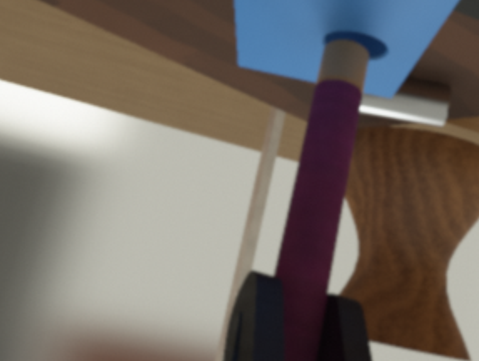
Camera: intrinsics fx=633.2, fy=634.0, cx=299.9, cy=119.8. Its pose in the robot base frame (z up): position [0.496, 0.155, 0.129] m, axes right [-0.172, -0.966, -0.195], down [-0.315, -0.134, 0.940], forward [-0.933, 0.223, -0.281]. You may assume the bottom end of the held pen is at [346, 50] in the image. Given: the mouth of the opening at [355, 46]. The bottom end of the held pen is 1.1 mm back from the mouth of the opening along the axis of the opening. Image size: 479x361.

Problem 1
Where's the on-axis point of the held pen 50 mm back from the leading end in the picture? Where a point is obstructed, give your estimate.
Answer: [303, 271]

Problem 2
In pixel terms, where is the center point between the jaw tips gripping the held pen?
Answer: [293, 296]

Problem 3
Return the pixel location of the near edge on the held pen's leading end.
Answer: [348, 39]

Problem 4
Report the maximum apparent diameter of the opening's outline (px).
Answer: 63 px

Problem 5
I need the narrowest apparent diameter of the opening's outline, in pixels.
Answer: 26 px

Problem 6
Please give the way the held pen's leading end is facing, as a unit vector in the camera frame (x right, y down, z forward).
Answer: [0.19, -0.86, 0.47]

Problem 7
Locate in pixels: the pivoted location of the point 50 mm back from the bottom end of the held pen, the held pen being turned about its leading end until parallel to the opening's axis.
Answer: [302, 280]

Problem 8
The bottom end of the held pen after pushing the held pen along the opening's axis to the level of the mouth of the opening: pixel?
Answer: [347, 46]

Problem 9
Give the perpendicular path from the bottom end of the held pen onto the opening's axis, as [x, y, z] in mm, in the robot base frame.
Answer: [0.3, -1.7, 0.0]

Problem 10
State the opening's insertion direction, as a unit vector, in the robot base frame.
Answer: [0.00, 0.00, -1.00]

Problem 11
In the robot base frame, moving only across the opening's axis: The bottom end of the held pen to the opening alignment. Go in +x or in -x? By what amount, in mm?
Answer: 0 mm

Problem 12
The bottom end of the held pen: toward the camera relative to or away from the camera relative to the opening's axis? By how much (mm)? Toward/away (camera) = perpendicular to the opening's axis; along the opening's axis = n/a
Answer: Away, 1 mm

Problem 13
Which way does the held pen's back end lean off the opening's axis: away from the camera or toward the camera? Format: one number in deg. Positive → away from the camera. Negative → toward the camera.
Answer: -12

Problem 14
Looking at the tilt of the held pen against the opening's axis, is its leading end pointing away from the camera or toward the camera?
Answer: Away
